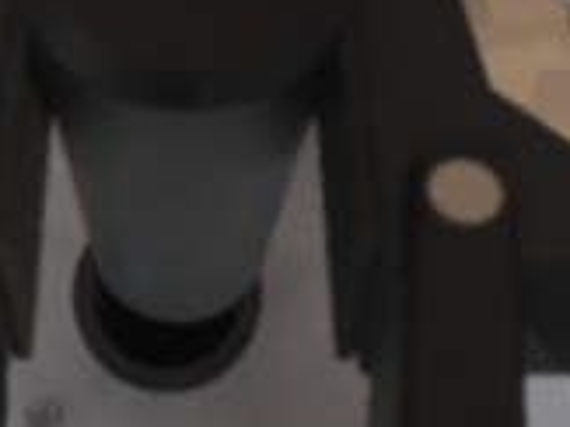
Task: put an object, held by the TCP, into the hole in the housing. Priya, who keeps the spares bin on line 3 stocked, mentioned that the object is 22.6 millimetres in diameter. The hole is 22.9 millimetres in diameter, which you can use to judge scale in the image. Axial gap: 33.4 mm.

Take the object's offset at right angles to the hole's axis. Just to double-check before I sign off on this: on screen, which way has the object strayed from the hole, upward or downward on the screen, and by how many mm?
Upward, 1 mm
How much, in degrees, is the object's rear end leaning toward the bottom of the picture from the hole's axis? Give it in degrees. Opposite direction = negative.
0
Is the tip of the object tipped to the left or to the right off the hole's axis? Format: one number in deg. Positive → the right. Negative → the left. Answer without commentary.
-1
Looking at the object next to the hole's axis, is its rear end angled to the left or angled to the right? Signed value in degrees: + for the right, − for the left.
1
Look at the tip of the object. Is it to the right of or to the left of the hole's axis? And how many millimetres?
right, 2 mm
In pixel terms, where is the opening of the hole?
(167, 291)
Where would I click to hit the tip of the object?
(179, 234)
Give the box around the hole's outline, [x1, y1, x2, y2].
[92, 218, 241, 368]
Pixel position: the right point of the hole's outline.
(241, 291)
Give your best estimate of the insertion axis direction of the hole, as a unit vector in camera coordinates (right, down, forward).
[0.00, 0.38, 0.92]
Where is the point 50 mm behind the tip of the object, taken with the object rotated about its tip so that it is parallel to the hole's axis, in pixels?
(177, 115)
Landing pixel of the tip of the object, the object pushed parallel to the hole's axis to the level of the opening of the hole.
(180, 282)
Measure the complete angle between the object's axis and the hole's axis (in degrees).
1°
